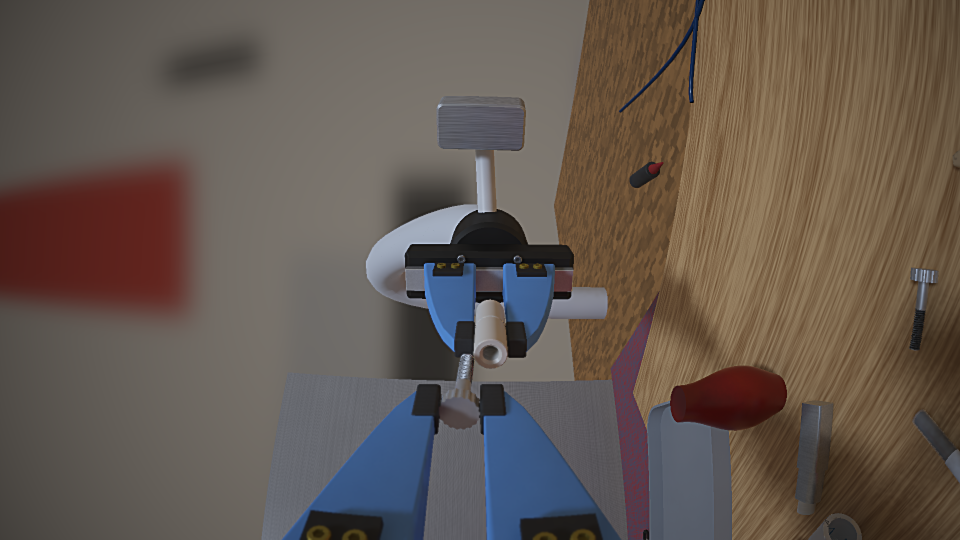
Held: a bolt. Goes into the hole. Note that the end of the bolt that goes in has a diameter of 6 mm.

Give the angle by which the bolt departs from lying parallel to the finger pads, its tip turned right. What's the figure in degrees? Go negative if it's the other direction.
4

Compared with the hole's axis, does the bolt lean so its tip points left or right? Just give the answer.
Right

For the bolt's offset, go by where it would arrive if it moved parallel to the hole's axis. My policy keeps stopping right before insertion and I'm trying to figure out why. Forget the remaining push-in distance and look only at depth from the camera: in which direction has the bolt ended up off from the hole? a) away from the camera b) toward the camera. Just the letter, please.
a
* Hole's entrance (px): (490, 354)
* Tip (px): (467, 359)
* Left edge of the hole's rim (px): (482, 354)
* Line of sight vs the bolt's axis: 32 degrees
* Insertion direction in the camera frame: [0.01, -0.31, 0.95]
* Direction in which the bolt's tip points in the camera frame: [0.06, -0.34, 0.94]
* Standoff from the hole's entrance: 1.2 mm
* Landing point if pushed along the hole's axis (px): (467, 358)
